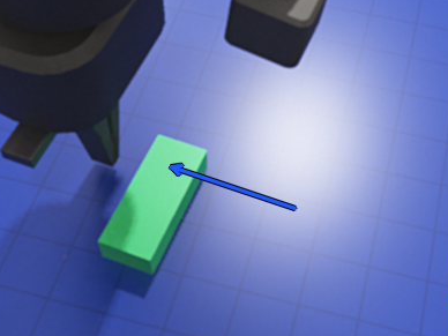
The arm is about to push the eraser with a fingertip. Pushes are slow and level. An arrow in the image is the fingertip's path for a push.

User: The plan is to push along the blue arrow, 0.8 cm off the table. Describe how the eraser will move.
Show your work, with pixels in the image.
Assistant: The push goes from (294, 208) to (171, 166).
In the image, it goes mostly left.
The center of mass is at (155, 202).
The push's line passes above the center of mass.
Pushing left, above the center of mass, turns it counterclockwise.
Answer: It slides, and turns counterclockwise by about 25° (seen from above).
